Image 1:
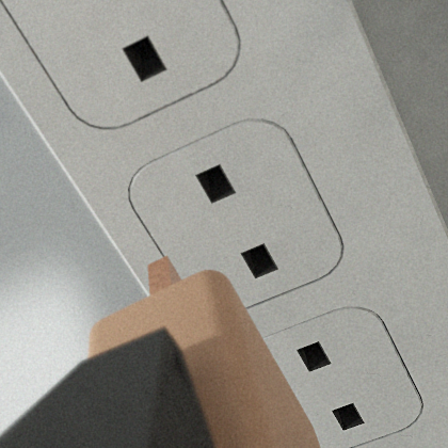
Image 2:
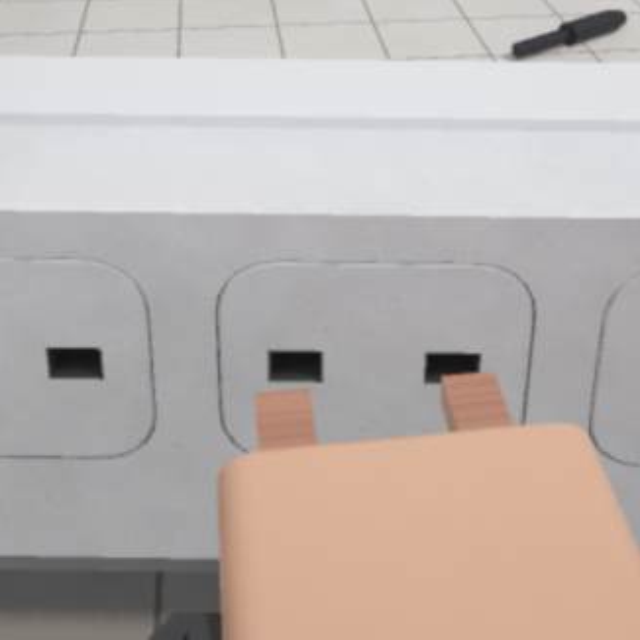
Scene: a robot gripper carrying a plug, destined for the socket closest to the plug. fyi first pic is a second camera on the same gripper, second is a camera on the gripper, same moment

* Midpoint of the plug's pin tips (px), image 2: (375, 391)
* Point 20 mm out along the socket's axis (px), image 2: (378, 476)
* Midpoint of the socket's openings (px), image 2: (373, 367)
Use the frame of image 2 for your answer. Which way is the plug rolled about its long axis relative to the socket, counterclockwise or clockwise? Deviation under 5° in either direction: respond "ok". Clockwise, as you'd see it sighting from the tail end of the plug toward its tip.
ok
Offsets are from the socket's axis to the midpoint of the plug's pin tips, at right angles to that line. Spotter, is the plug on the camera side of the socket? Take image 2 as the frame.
Yes
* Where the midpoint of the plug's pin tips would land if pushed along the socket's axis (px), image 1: (184, 249)
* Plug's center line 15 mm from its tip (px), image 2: (398, 498)
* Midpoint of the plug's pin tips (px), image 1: (193, 318)
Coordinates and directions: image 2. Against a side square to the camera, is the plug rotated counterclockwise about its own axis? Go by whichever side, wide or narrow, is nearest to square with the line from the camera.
No
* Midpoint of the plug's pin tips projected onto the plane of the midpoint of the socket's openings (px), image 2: (370, 291)
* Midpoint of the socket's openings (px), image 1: (238, 223)
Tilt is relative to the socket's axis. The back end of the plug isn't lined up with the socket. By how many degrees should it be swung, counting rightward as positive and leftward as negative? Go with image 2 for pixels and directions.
-8°
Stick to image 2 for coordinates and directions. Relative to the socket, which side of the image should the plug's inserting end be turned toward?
Right
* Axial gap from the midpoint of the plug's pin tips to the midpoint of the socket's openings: 19.6 mm
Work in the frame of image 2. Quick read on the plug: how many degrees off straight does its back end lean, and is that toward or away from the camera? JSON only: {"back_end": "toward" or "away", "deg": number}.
{"back_end": "away", "deg": 5}
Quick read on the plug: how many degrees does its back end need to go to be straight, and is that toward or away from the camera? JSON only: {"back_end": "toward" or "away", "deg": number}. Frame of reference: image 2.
{"back_end": "toward", "deg": 5}
